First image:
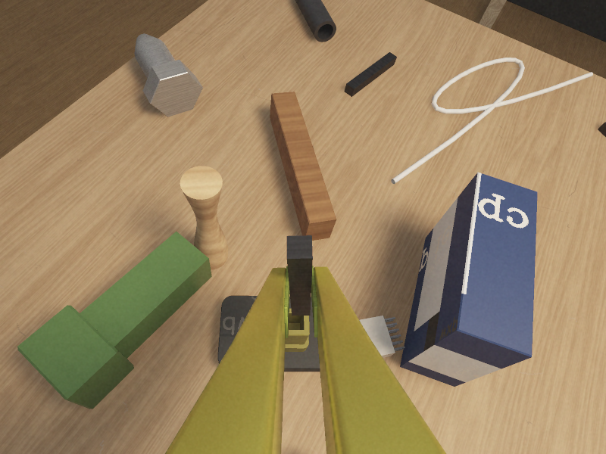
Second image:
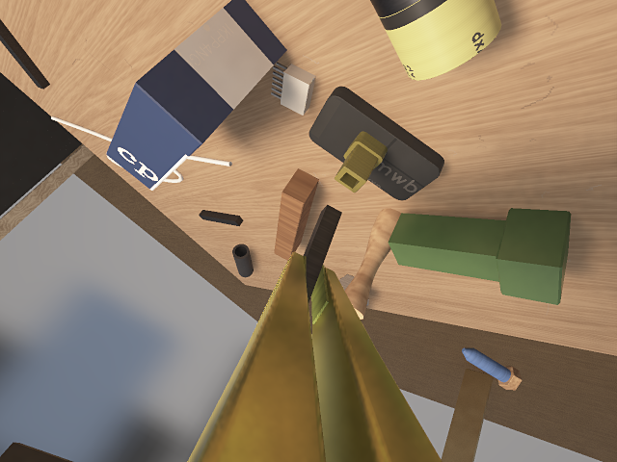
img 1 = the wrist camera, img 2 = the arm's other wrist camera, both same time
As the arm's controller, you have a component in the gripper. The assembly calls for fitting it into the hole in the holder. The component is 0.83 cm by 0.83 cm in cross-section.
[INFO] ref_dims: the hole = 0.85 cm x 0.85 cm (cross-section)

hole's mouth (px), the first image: (295, 321)
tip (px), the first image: (300, 306)
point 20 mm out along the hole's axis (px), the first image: (300, 308)
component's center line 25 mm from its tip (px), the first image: (300, 287)
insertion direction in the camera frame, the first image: [-0.12, 0.49, 0.86]
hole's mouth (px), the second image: (349, 180)
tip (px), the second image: (331, 211)
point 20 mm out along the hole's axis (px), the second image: (333, 209)
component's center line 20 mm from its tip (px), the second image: (318, 245)
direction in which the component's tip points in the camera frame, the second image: [0.34, -0.82, 0.45]
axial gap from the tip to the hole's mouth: 21.8 mm
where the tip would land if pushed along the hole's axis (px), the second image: (349, 180)
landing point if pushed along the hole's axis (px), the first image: (295, 321)
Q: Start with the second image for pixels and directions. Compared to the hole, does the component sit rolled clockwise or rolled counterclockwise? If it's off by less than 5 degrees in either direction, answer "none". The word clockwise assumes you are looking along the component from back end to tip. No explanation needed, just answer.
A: none
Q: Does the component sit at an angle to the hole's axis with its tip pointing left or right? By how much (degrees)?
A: 7.4 degrees left
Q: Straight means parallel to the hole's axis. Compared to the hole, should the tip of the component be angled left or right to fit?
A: Right.
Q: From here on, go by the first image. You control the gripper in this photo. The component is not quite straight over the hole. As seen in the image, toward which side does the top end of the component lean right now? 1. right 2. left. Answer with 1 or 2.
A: 2
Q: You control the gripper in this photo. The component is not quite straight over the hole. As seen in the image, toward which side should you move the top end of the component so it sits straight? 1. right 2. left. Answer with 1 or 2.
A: 1
